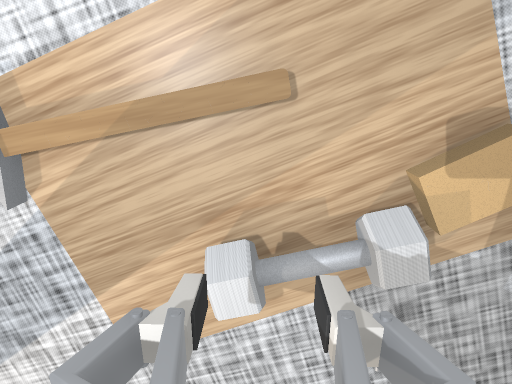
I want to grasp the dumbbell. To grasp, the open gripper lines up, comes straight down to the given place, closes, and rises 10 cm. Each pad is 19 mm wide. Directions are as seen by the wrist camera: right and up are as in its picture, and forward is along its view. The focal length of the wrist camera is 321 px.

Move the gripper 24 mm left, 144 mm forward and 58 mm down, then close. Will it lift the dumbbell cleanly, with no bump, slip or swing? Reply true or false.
false
